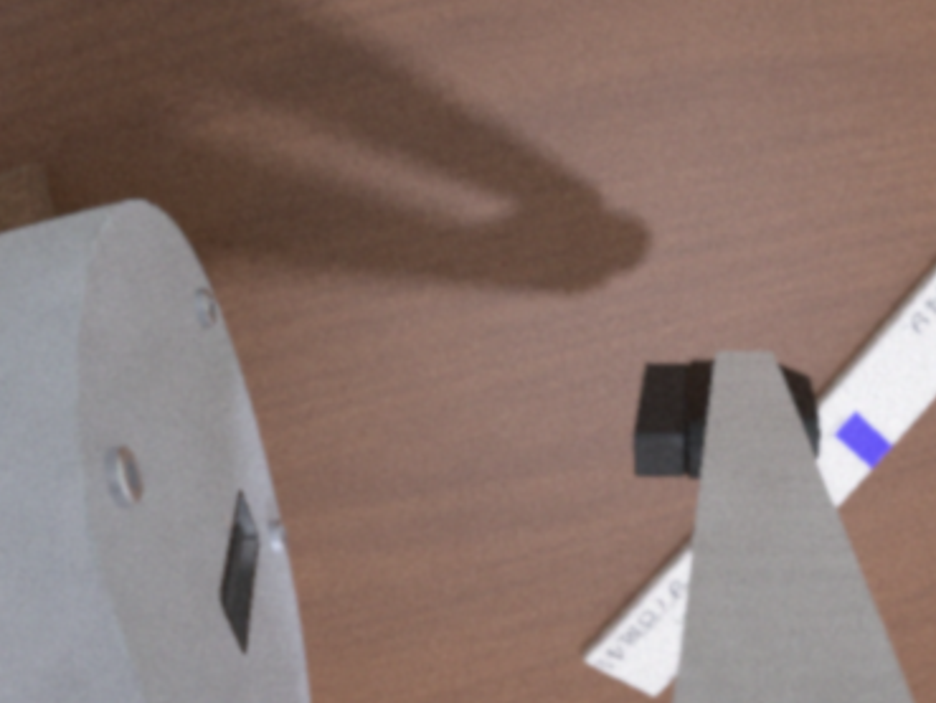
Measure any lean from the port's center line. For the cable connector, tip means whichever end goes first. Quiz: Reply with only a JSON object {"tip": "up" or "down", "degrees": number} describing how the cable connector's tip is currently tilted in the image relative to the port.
{"tip": "up", "degrees": 14.2}
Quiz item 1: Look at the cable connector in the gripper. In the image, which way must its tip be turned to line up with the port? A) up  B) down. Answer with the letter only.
B
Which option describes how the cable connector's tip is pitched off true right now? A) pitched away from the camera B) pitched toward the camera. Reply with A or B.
A
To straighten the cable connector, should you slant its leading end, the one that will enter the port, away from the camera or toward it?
toward
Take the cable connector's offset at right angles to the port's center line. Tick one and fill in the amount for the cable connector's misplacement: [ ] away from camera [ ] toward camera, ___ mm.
Away from camera, 13.6 mm
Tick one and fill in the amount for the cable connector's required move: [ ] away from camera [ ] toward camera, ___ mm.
Toward camera, 13.6 mm
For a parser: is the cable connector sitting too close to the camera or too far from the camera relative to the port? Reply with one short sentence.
It is too far from the camera.
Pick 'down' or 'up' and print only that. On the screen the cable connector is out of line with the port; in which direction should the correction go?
down
